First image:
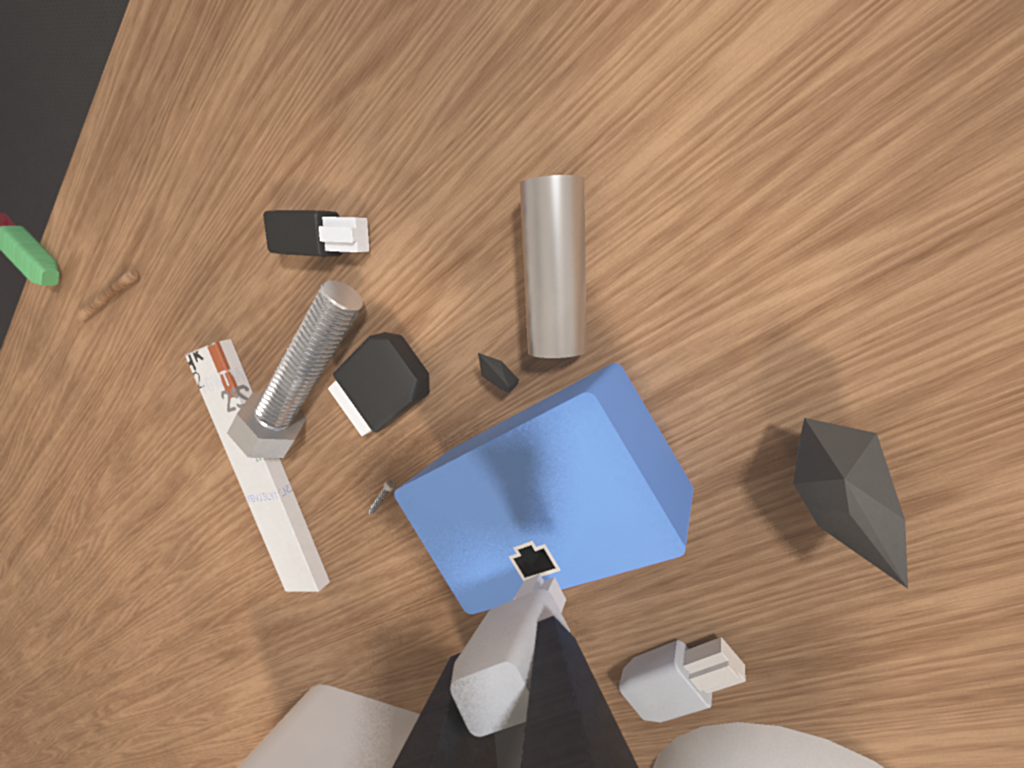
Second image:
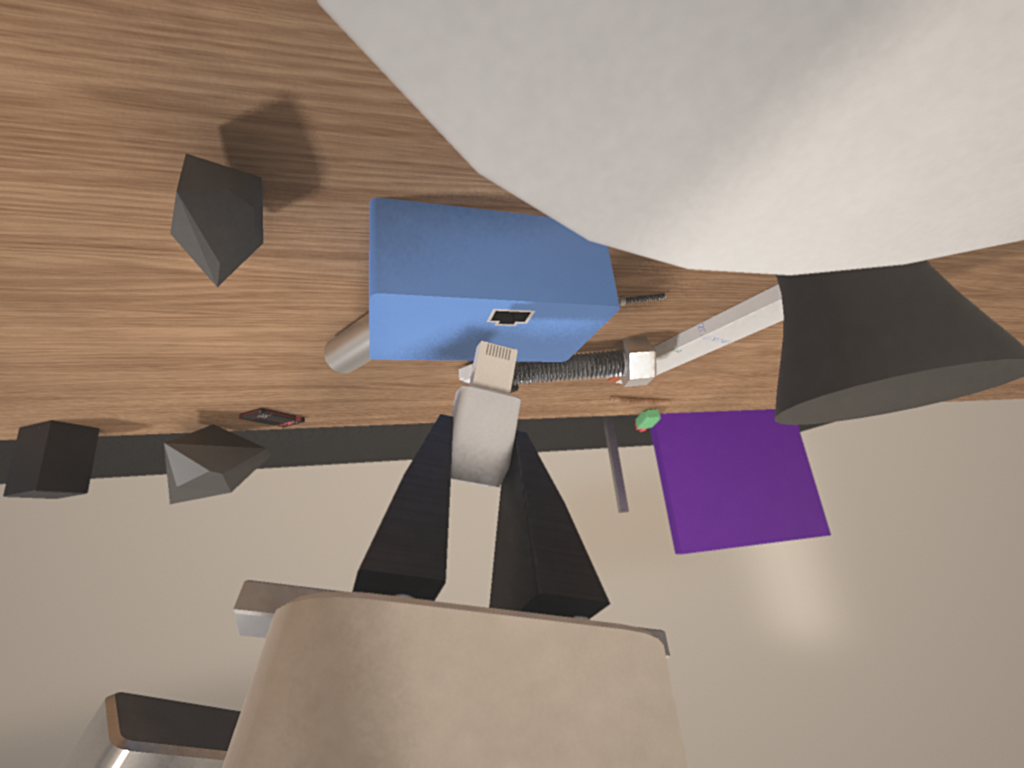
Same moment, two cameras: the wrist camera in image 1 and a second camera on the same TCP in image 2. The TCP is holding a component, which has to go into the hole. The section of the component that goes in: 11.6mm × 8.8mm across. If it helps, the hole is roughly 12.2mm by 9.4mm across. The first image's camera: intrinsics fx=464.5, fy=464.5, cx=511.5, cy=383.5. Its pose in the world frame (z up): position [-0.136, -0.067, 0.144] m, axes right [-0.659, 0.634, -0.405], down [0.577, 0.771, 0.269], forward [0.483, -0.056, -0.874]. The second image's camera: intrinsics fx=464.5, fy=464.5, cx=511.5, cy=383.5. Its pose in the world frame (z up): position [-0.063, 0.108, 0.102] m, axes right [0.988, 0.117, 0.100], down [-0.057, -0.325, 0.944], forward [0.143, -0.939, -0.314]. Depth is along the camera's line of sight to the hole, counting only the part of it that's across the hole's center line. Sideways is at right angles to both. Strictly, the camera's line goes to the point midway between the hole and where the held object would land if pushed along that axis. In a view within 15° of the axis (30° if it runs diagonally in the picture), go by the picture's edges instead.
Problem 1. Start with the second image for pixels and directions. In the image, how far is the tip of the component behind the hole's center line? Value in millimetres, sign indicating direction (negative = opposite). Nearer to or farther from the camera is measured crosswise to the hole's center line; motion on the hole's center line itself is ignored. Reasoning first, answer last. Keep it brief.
The second image: leading end at [497, 347], hole at [510, 316]
The first image: leading end at [542, 595], hole at [534, 563]
Let g be the gap along the axis, d the offset away from the second image's camera, and s the offset to the right in the second image
s ≈ -5.3 mm
In the second image it looks 9.1 mm out along the axis: 0.89 g + 0.45 d + 0.01 s = 9.1
In the first image it looks 6.1 mm across the axis (right is positive): -0.97 d - 0.24 s = 6.1
Solving: g = 12.8 mm, d = -5.0 mm
=> -5.0
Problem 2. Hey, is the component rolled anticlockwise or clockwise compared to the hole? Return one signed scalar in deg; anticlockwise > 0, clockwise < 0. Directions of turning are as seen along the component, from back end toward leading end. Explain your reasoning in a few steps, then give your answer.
Across its leading end, its midline runs from [479, 343] to [514, 352]
Matched to the hole, that would run from [479, 343] to [514, 352]
So it's rolled about 0°
=> 0
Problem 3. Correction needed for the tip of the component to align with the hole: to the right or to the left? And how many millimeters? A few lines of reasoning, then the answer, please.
Leading end at [497, 347], hole at [510, 316]
Gap along the axis ≈ 12.8 mm
Pushed straight in, it lands at [493, 311]
Its miss has a component of 16.5 px to the left
Scale that way ≈ 3.08 px/mm
Offset = 16.5 / 3.08 = 5.4 mm
=> 5.4 mm right
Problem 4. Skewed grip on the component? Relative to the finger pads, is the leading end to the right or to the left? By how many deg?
0 degrees
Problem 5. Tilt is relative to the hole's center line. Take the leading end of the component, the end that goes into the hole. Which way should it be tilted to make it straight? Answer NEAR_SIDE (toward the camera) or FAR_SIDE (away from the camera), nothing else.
FAR_SIDE
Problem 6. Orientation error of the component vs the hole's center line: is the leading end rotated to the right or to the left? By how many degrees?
16 degrees right
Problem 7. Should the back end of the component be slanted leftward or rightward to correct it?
It should be slanted rightward.
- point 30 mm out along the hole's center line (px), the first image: [489, 637]
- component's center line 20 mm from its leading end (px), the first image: [522, 635]
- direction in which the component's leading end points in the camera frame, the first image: [0.28, -0.03, 0.96]
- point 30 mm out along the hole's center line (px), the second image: [520, 403]
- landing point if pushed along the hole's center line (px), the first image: [557, 566]
